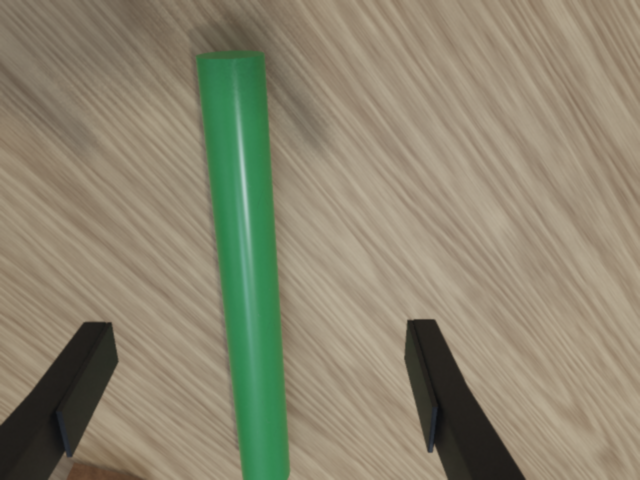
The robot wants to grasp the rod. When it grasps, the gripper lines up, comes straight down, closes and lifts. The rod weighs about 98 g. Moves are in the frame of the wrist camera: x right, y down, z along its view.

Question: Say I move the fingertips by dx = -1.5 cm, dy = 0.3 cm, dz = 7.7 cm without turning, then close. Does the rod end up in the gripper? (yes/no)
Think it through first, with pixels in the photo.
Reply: Open fingertips: [144, 316] and [342, 314]
Their height above the table: 3.0 cm
Way in: clear.
Between the pads: nothing. They close 0.4 cm short of it.
Answer: no

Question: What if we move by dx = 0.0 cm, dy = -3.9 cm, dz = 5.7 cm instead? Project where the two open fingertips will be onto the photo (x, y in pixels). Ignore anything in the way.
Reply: [168, 214] and [383, 213]

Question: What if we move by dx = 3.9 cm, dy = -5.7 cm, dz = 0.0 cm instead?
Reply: [250, 146] and [538, 145]

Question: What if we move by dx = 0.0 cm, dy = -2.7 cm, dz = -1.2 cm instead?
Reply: [99, 247] and [412, 245]

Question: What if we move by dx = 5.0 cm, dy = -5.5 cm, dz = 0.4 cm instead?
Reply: [290, 154] and [570, 153]

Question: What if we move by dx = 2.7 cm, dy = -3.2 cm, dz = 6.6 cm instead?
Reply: [241, 232] and [448, 231]

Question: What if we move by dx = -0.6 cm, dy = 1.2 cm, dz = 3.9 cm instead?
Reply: [137, 356] and [371, 354]

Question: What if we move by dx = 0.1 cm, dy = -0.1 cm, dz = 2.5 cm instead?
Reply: [144, 324] and [396, 322]

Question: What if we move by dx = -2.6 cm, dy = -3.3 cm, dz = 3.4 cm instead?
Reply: [76, 230] and [317, 229]
